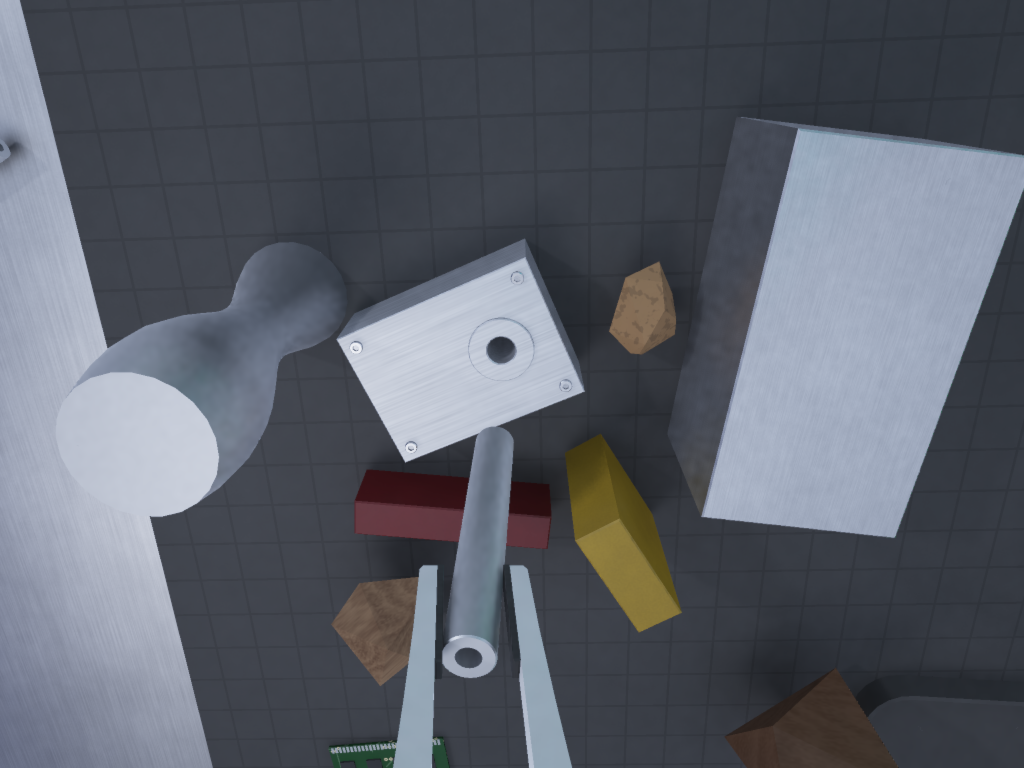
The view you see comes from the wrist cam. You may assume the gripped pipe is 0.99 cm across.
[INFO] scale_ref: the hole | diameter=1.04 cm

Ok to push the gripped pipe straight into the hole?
No. Swing the gripped pipe's back end 3° toward the viewer, pivoting on its tip. Shift the gripped pipe 3.5 mm away from the viewer. Then push it straight in.

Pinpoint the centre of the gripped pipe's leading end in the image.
(494, 443)

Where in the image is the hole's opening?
(501, 350)

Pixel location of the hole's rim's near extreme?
(502, 337)

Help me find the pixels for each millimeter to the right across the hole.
2.8

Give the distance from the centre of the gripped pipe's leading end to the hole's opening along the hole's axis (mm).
79.3

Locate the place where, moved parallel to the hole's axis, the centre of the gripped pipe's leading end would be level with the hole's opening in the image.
(501, 341)

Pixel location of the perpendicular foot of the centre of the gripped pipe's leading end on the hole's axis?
(494, 454)

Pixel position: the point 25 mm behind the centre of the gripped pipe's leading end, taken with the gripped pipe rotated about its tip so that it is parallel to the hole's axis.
(491, 493)
